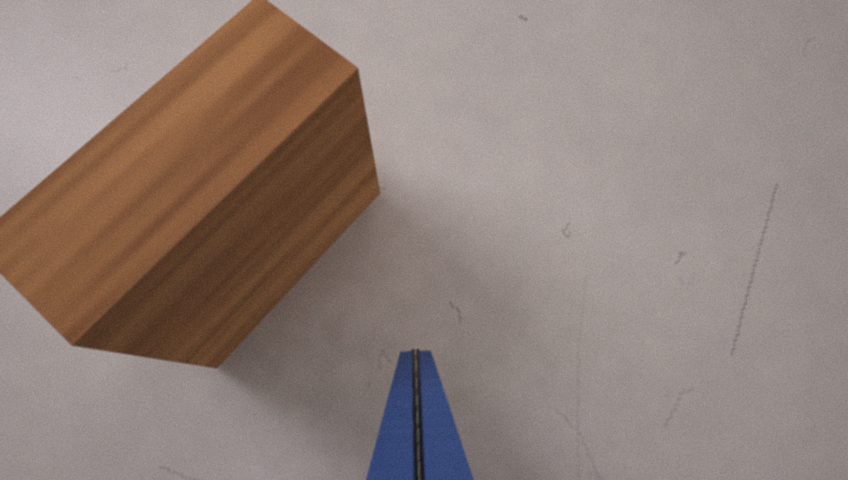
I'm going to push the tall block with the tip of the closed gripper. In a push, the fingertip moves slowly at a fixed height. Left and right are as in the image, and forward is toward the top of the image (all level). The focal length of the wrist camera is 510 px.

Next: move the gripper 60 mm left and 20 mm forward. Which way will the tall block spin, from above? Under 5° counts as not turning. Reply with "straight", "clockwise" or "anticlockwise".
clockwise
